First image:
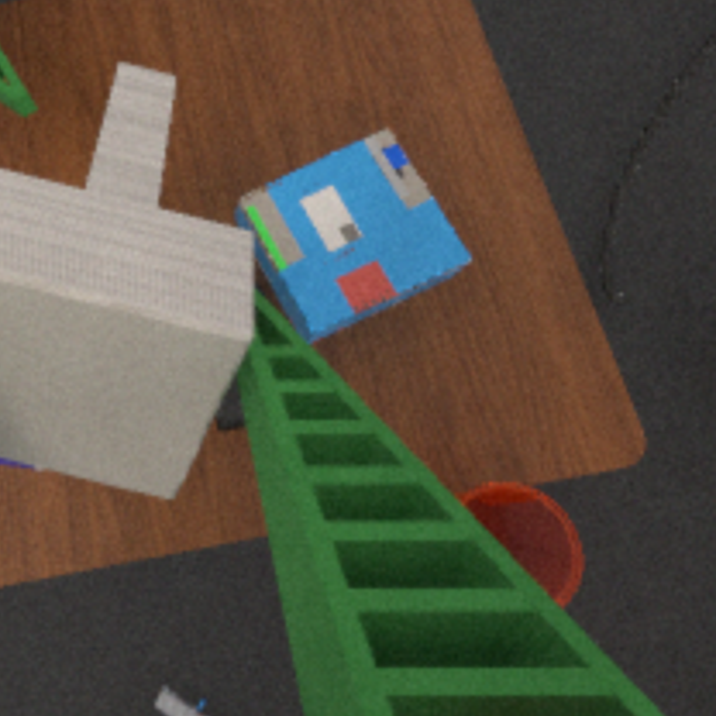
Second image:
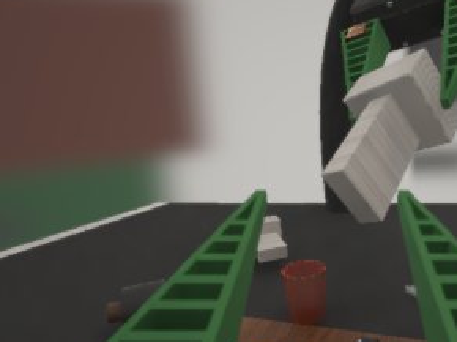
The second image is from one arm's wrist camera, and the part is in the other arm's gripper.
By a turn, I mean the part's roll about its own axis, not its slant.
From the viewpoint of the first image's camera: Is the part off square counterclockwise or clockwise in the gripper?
Clockwise
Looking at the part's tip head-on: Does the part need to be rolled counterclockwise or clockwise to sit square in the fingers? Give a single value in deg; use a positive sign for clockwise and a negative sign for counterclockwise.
11
